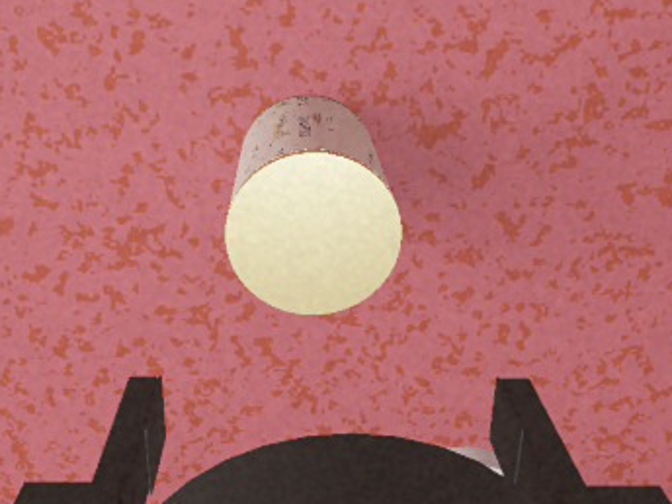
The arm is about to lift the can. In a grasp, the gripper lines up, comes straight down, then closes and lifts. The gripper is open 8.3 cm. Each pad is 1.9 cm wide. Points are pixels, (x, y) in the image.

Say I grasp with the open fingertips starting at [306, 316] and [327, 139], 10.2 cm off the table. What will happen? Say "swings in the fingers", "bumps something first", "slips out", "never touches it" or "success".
success
